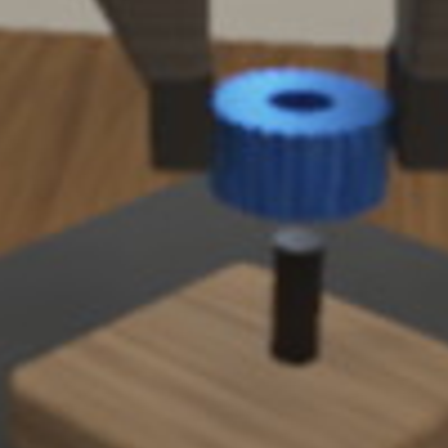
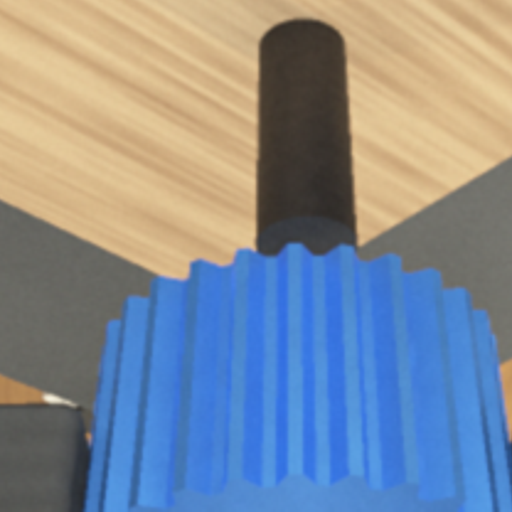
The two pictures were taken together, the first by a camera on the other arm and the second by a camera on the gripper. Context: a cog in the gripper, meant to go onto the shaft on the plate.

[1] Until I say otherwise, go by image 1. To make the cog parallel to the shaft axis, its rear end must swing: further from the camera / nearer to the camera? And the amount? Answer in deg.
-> 0°
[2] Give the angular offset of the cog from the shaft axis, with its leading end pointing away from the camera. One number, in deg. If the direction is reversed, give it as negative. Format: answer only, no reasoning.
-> 0
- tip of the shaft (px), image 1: [299, 239]
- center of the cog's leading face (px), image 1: [297, 187]
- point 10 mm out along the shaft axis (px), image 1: [302, 178]
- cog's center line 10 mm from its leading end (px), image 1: [299, 125]
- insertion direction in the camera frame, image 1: [-0.02, 0.95, 0.33]
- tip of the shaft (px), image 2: [306, 246]
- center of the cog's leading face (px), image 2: [299, 355]
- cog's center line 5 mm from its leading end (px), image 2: [300, 428]
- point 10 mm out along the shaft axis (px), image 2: [309, 376]
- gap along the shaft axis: 8.6 mm
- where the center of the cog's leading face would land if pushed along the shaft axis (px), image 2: [297, 245]
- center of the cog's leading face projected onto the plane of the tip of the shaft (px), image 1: [295, 239]
